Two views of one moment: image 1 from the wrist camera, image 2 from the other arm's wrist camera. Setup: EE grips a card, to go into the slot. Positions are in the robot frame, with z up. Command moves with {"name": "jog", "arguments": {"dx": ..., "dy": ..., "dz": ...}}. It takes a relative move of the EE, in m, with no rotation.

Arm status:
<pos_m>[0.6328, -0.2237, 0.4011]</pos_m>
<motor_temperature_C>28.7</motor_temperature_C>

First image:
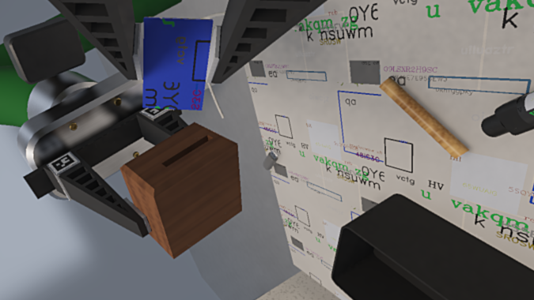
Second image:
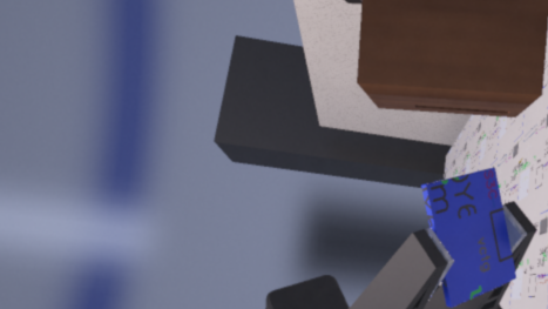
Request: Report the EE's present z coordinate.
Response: 0.4011
